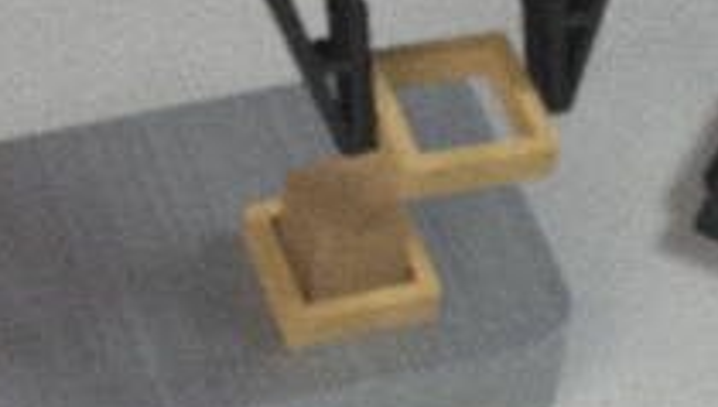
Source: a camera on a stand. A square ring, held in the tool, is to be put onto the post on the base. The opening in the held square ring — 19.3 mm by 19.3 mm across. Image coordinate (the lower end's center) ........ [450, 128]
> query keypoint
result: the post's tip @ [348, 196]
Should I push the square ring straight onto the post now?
Not yet. Tilt the square ring's top 3 degrees left, pivoting on its lower end. Shift the square ring 14.4 mm left and 2.8 mm farther from the camera. Then guide it straight on.
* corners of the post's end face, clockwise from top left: [285, 169], [379, 150], [411, 223], [317, 243]
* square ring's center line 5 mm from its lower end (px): [455, 106]
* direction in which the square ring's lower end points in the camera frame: [-0.16, 0.67, 0.73]
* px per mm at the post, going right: 6.3
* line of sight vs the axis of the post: 41 degrees
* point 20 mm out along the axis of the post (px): [358, 112]
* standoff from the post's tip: 22.1 mm
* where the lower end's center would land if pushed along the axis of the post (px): [436, 221]
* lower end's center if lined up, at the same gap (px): [359, 103]
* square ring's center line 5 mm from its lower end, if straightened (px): [453, 107]
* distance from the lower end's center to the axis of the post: 14.7 mm
